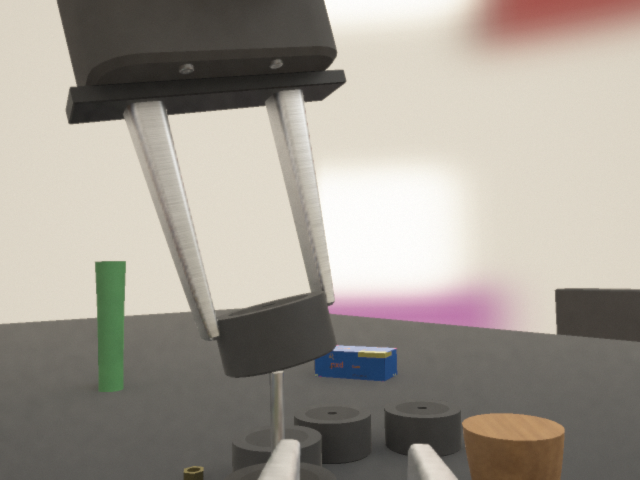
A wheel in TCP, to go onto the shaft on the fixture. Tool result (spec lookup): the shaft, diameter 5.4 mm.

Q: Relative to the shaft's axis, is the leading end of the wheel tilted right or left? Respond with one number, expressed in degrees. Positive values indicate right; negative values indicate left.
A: 13
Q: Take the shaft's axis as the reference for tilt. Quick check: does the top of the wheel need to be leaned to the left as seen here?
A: No.
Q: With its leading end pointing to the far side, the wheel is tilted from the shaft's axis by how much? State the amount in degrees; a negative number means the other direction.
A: 1
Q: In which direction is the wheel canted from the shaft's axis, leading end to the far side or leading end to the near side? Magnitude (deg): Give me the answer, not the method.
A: 1 degree to the far side
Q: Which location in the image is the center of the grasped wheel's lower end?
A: [281, 359]
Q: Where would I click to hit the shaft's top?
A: [276, 372]
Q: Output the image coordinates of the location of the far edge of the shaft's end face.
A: [276, 370]
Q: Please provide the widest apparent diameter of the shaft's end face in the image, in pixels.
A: 14
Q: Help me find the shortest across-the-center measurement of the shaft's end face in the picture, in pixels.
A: 3
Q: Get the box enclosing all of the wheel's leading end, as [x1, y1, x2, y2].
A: [225, 343, 337, 378]
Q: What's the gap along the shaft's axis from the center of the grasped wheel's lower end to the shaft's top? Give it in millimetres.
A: 4.8 mm
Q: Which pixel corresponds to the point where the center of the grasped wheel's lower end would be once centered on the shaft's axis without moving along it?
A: [276, 359]
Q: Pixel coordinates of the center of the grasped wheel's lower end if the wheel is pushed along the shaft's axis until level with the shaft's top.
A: [282, 372]
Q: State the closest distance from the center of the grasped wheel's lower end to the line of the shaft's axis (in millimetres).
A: 2.3
